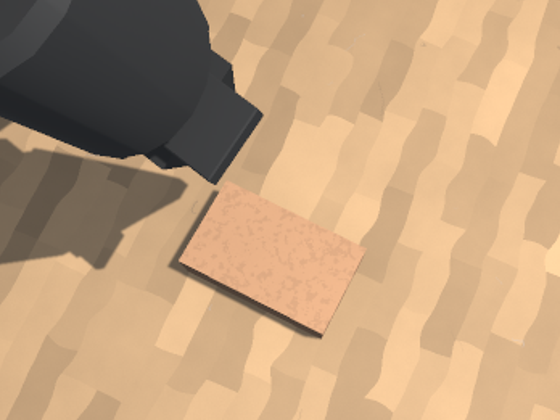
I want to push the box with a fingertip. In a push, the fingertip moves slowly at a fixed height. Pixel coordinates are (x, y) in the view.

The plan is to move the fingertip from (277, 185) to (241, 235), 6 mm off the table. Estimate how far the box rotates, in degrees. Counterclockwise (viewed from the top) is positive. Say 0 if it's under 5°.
33
